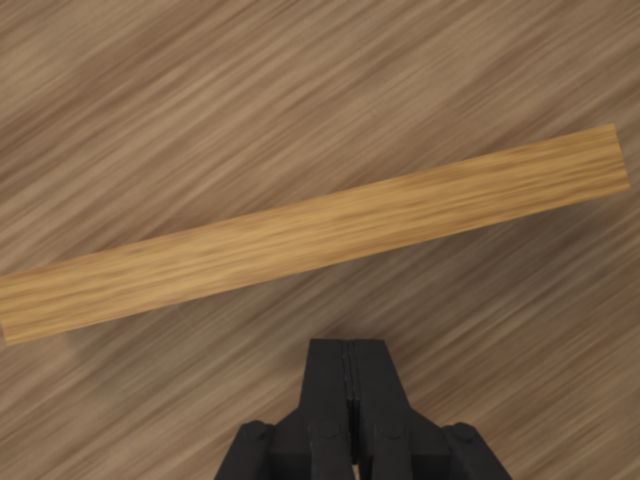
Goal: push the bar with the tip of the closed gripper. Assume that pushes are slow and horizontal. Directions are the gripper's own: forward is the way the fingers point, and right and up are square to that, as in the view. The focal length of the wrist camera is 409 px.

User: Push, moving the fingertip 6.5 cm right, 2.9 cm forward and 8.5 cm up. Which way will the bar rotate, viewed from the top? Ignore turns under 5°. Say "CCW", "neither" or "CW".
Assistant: CCW
